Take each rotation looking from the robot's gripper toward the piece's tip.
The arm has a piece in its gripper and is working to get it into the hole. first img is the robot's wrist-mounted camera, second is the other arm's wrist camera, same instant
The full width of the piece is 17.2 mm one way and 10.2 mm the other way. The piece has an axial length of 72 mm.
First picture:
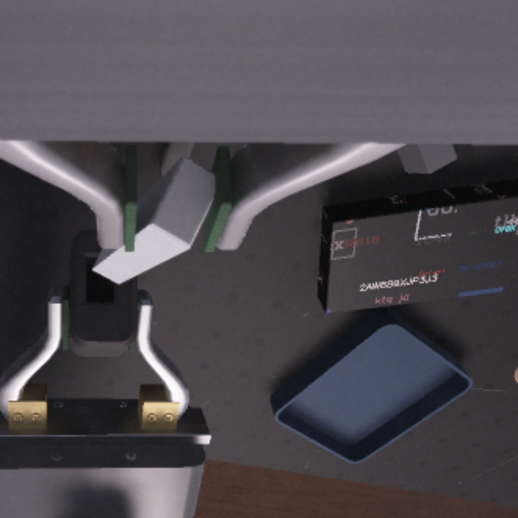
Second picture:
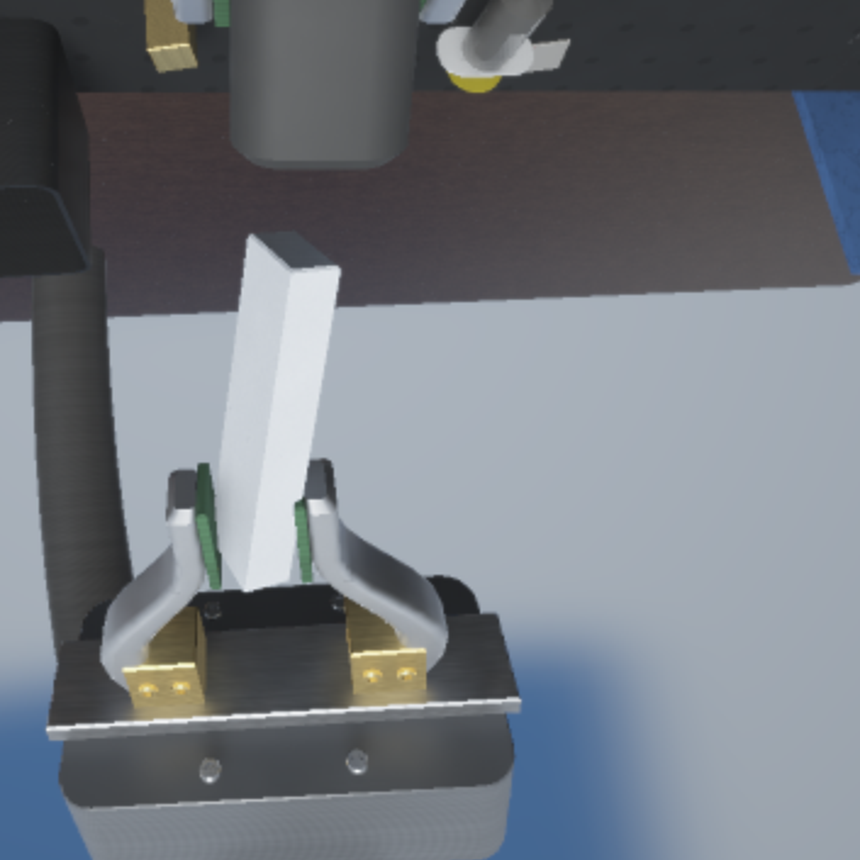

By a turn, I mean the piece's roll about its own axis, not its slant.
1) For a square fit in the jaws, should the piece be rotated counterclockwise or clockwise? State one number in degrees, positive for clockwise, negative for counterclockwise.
-27
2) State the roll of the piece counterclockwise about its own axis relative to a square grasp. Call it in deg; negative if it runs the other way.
-27
